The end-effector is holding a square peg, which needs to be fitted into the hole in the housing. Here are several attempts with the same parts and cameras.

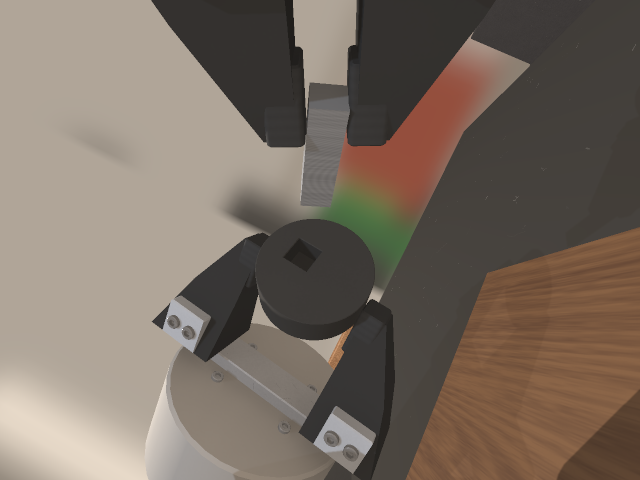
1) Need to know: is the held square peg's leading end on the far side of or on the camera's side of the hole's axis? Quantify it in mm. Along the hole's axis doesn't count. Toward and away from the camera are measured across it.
Far side, 3.8 mm

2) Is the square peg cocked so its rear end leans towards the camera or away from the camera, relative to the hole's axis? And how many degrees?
Towards, 1 degree

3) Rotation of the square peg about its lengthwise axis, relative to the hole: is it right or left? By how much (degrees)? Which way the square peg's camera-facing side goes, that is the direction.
Right, 33 degrees

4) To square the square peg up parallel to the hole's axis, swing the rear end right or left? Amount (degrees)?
Left, 2 degrees

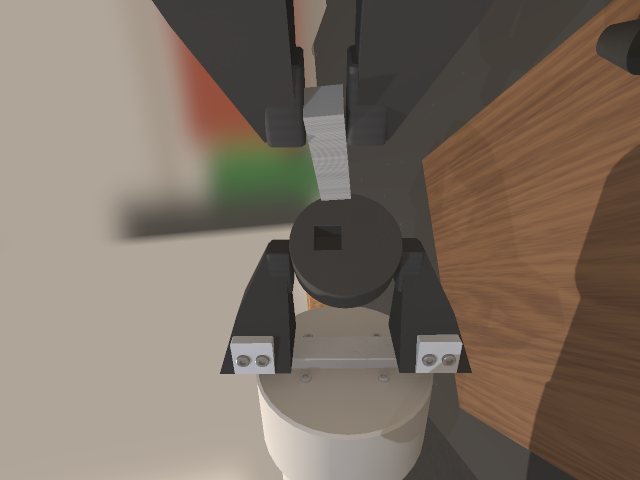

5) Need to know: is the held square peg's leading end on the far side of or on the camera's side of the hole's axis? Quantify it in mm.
Far side, 2.2 mm

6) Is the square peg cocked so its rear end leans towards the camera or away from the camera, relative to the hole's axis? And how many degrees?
0 degrees

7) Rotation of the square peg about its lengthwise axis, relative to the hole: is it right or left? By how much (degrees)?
0 degrees

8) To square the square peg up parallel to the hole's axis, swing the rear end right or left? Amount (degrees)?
Right, 5 degrees
